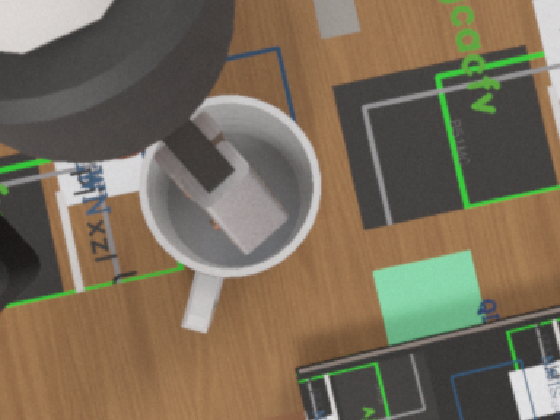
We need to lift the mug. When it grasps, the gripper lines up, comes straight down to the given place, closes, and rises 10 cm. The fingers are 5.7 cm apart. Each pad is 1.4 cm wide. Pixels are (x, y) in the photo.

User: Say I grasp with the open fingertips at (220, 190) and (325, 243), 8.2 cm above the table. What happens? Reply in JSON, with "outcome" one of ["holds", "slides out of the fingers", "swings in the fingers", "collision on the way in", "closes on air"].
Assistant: {"outcome": "holds"}
